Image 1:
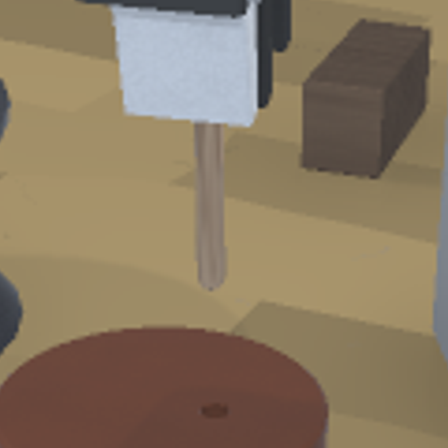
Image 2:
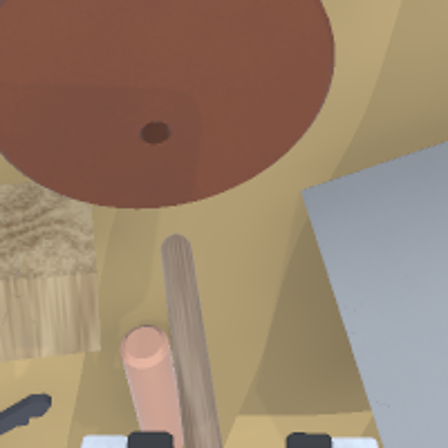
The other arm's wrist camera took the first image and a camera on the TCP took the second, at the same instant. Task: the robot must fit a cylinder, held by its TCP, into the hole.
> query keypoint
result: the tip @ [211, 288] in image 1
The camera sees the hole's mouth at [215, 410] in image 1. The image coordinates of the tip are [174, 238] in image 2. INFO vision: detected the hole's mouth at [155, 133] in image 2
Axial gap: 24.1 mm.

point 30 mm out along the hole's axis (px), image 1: [214, 257]
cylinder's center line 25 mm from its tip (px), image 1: [209, 152]
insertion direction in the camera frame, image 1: [-0.07, 0.85, 0.53]
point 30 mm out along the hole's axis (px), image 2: [179, 271]
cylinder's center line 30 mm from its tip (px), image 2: [199, 417]
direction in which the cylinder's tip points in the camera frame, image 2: [-0.15, -0.63, 0.76]
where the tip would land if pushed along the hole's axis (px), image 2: [155, 131]
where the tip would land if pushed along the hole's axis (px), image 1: [212, 409]

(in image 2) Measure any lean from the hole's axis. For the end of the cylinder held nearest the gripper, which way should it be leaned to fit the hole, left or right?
right

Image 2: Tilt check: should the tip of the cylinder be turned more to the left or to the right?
left
